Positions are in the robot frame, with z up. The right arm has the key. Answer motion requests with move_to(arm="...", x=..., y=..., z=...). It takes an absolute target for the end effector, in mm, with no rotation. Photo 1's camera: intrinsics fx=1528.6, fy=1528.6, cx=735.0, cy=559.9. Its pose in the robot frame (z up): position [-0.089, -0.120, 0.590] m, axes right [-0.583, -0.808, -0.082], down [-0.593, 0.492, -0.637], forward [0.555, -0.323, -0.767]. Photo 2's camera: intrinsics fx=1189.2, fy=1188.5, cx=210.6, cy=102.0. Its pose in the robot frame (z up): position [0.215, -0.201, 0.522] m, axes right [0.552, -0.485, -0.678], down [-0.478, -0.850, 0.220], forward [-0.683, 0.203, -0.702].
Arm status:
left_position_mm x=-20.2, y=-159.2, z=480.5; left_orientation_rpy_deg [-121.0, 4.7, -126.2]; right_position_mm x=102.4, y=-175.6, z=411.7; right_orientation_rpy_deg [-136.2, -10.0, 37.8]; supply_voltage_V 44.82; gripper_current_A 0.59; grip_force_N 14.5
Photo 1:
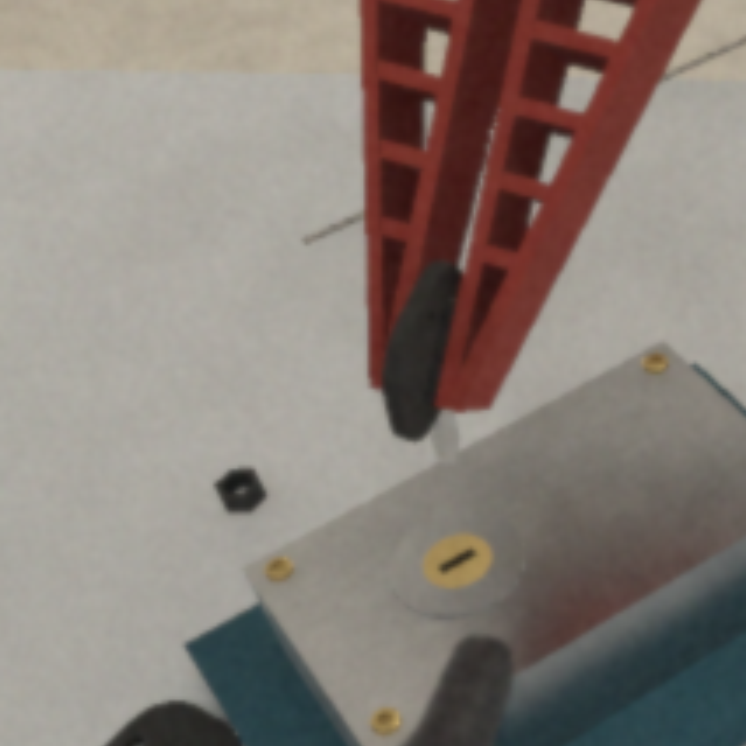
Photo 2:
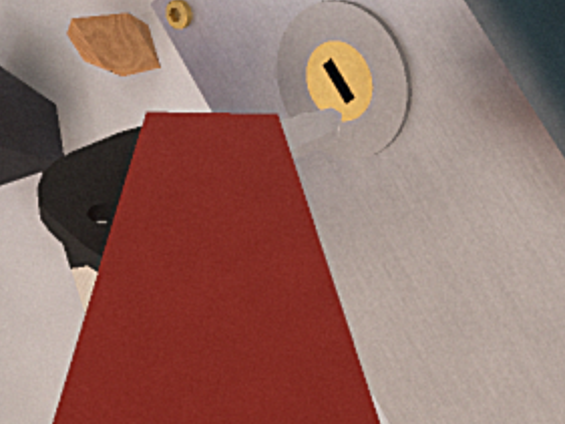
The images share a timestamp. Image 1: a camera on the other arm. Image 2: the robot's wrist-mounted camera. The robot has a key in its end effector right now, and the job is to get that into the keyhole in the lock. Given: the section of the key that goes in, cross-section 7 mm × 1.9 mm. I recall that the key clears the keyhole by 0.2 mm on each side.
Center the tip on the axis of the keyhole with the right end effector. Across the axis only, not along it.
move_to(arm="right", x=93.8, y=-168.6, z=411.7)
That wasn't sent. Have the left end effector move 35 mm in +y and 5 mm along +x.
move_to(arm="left", x=-15.2, y=-124.2, z=480.5)
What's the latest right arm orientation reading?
[-136.2, -10.0, 37.8]
